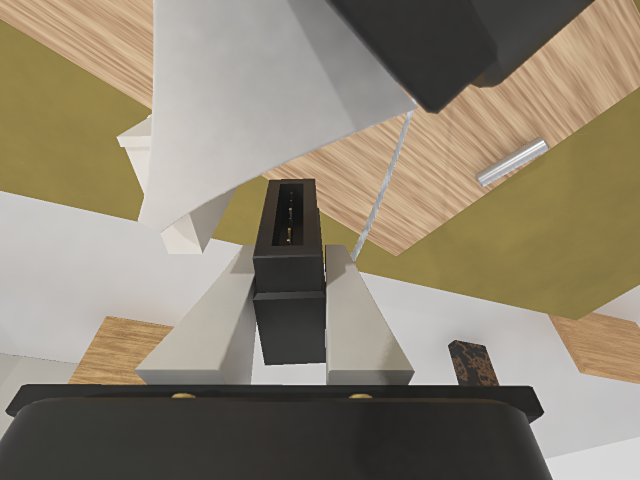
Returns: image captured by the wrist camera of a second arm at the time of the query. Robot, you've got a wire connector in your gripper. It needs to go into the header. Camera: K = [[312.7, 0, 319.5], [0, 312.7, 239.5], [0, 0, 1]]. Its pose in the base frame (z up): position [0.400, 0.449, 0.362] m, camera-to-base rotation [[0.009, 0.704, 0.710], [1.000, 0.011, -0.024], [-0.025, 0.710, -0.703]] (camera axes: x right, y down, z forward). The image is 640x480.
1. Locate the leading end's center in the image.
(210, 213)

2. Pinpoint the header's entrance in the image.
(289, 209)

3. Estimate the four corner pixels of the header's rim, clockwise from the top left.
(280, 183), (303, 183), (303, 245), (271, 246)

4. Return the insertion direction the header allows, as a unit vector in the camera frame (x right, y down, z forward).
[0.00, 0.82, 0.58]

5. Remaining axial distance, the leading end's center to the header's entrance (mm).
3 mm

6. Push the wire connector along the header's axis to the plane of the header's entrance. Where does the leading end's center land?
(212, 222)

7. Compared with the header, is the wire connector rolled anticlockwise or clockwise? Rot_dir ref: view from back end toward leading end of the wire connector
Clockwise

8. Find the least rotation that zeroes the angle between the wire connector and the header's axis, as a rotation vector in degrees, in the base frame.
[0, -1, -2]

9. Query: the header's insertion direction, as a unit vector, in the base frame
[0.99, 0.00, 0.17]

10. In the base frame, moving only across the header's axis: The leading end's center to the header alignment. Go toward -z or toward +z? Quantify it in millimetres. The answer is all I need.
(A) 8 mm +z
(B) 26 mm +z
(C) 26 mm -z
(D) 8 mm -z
D

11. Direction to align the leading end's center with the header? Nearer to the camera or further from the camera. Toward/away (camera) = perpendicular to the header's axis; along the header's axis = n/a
Further

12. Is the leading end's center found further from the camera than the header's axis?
No

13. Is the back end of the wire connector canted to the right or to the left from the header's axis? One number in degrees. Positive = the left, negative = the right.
+2

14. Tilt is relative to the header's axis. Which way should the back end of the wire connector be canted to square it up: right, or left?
It should be canted right.

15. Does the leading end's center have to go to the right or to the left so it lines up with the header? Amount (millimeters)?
24 mm right

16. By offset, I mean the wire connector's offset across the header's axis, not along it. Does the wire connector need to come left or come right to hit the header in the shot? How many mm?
Right, 24 mm

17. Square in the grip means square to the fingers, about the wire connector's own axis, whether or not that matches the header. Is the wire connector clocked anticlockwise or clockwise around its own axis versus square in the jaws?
Clockwise

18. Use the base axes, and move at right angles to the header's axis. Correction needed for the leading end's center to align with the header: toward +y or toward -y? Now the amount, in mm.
23 mm +y
